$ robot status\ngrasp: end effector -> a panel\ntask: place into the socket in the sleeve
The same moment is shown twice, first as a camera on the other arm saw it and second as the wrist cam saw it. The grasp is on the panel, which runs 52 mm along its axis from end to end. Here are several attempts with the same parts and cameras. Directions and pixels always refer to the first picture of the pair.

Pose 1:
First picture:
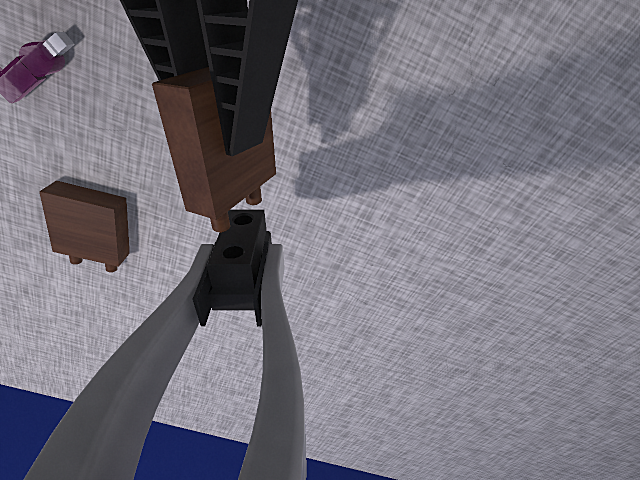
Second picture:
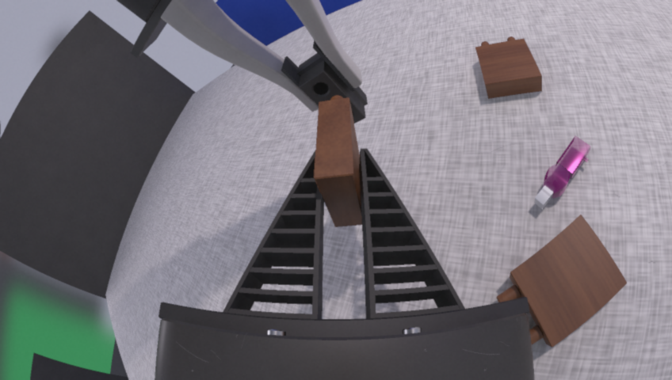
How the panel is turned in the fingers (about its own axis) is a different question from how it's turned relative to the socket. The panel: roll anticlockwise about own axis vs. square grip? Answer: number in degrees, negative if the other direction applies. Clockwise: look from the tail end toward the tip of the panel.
8.8
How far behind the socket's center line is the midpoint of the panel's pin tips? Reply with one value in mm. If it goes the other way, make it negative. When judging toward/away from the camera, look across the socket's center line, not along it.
6
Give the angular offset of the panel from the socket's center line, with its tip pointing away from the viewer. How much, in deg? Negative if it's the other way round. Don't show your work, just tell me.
0.0
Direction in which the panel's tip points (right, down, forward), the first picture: [0.00, 0.80, 0.60]

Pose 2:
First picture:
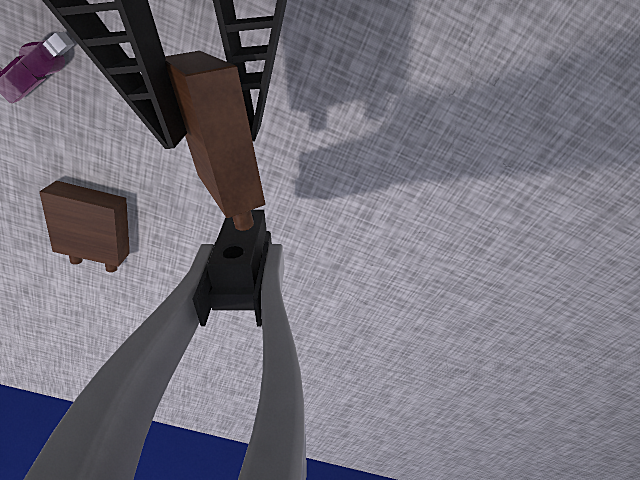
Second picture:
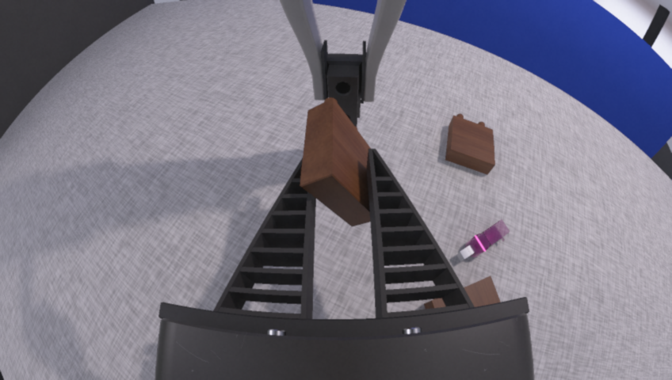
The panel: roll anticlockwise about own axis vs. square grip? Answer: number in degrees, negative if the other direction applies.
29.3
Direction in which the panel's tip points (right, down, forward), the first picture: [0.09, 0.80, 0.60]

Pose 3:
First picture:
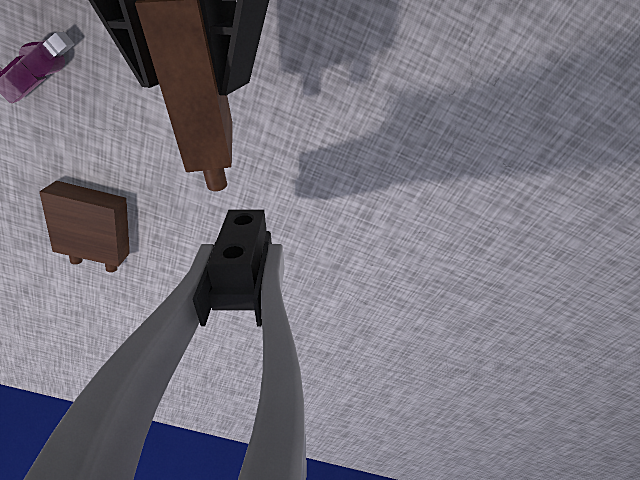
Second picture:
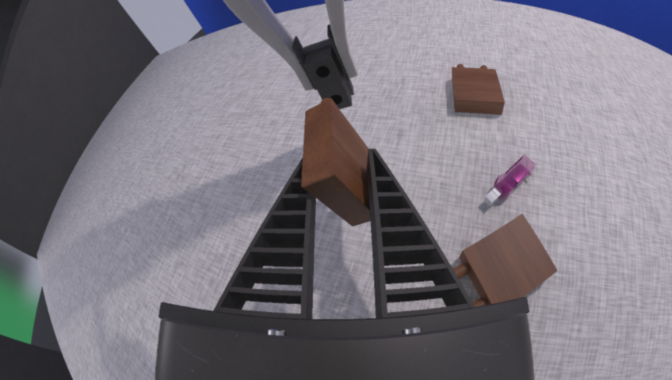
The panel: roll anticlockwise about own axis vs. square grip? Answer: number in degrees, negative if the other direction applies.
28.7
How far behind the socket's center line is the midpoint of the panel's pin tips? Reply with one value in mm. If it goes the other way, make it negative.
4
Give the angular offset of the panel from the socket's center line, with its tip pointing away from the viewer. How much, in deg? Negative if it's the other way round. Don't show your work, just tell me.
0.3
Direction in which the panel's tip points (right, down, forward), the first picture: [0.04, 0.79, 0.61]

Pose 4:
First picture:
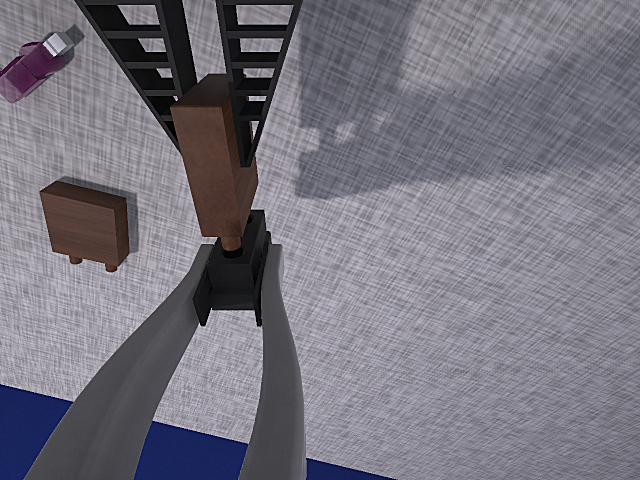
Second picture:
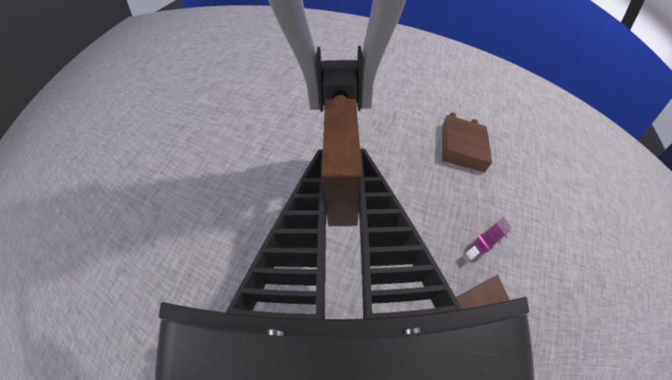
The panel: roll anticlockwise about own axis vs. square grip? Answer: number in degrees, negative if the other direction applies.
0.0
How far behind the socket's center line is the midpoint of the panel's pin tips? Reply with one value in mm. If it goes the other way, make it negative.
0
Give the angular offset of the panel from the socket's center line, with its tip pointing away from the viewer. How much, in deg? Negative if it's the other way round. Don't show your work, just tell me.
0.0
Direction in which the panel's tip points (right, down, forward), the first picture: [0.00, 0.80, 0.60]
